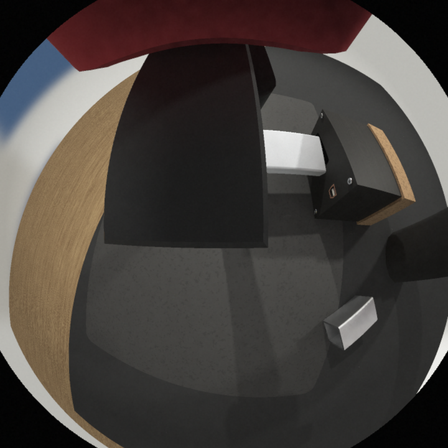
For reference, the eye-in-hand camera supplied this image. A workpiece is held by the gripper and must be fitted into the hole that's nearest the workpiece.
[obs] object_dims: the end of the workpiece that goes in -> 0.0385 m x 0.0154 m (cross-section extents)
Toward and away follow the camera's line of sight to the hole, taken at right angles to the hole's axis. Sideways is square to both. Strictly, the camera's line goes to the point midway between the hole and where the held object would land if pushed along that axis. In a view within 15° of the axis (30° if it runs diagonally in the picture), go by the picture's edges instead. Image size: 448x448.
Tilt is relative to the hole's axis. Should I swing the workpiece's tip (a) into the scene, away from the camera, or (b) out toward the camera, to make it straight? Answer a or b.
b
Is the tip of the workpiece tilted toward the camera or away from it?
away
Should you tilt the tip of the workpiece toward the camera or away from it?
toward
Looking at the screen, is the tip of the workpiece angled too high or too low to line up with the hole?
Too high
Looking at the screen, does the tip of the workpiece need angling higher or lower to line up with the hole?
Lower
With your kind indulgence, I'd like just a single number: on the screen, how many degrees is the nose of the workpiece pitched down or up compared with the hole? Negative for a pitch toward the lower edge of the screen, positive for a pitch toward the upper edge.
+2°
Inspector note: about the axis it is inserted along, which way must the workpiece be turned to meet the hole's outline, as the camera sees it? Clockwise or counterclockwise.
counterclockwise
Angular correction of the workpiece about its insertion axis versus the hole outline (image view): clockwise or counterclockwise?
counterclockwise
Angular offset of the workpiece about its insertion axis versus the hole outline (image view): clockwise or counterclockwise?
clockwise
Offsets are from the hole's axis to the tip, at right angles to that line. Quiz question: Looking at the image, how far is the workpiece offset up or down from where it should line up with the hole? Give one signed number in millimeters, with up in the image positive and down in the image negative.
-5.9 mm
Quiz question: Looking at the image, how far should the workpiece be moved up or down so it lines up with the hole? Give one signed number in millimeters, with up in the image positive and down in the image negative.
+5.9 mm
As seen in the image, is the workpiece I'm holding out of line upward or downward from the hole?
downward
